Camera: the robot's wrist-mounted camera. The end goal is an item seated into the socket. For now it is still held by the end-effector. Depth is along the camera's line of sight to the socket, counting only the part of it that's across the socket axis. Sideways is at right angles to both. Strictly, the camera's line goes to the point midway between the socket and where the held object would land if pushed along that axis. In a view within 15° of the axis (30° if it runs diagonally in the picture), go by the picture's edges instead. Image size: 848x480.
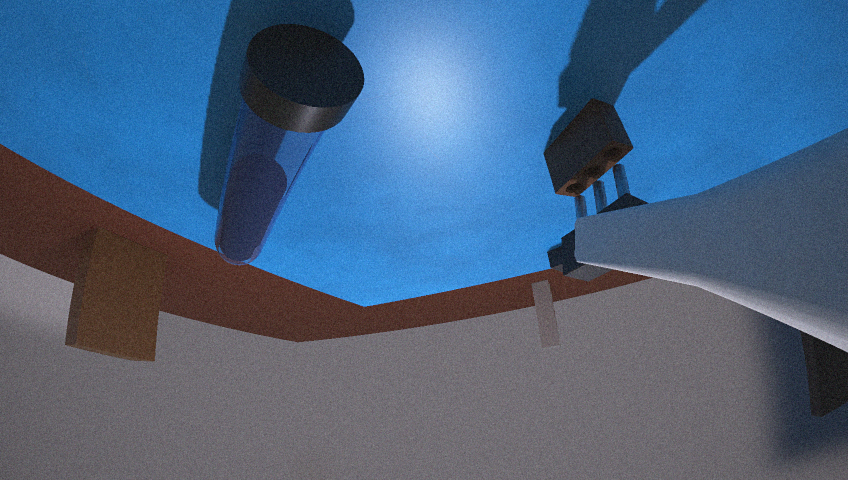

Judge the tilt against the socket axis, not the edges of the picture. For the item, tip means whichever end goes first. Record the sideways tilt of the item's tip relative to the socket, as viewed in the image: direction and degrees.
Right, 8°

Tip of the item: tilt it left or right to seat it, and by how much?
Left by 8°

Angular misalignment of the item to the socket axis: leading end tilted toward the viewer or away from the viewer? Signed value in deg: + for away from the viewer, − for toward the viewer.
+8

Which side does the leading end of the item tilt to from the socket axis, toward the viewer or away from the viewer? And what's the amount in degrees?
Away, 8°

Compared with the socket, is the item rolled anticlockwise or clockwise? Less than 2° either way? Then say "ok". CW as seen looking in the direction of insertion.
ok

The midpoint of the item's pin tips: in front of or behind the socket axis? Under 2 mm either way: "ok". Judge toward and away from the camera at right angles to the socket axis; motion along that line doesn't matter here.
Behind

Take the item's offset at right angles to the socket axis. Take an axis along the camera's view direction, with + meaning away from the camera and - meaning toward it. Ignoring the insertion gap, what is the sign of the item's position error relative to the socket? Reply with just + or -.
+
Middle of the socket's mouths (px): [592, 171]
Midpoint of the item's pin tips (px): [598, 183]
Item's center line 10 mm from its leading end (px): [601, 205]
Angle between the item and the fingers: 68°
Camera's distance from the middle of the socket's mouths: 14.0 cm
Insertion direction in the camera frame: [-0.08, -0.91, 0.41]
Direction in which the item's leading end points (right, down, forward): [0.12, -0.89, 0.44]
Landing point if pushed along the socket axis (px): [596, 178]
